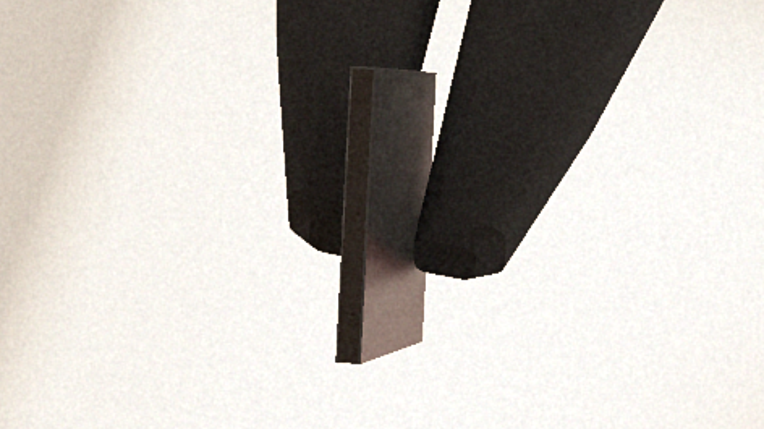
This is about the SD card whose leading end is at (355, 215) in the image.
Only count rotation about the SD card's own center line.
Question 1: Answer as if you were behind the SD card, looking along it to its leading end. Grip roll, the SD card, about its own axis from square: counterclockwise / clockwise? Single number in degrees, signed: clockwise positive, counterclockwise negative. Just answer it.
8
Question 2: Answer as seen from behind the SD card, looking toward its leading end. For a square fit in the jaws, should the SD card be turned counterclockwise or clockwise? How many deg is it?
counterclockwise, 8°
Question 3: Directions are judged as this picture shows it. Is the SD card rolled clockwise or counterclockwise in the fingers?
counterclockwise
